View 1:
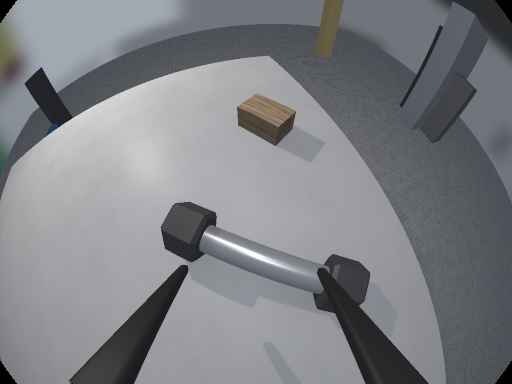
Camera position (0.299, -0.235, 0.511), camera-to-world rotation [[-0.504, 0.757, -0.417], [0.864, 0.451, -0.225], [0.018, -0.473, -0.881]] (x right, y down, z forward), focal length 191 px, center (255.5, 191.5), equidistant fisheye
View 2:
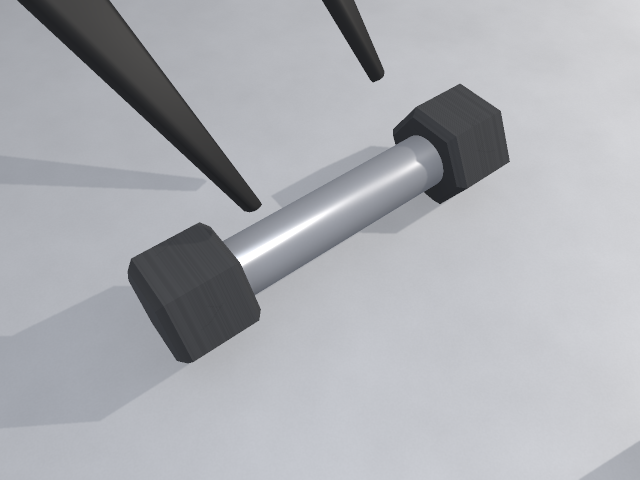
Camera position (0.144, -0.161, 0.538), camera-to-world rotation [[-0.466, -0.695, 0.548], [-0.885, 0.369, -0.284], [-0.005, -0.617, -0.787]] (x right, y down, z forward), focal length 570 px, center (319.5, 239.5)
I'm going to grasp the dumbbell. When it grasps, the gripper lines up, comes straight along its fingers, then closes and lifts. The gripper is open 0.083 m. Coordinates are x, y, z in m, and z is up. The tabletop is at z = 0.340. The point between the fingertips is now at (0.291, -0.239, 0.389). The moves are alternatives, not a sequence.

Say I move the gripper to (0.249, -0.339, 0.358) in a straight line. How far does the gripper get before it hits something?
About 0.031 m

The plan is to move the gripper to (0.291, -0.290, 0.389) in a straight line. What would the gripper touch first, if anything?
Nothing

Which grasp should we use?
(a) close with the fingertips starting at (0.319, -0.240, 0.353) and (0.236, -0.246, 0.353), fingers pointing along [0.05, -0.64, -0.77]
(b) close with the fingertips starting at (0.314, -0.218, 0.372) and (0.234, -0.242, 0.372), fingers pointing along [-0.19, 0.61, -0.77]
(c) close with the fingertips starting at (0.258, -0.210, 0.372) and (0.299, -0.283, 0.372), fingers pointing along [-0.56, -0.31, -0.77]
(a)

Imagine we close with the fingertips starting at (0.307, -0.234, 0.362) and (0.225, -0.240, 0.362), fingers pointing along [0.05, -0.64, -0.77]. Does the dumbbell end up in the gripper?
Yes.

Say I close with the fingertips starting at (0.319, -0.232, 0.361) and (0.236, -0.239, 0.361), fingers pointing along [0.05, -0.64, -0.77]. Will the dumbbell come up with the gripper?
Yes

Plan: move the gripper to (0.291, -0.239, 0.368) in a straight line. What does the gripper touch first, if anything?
The dumbbell
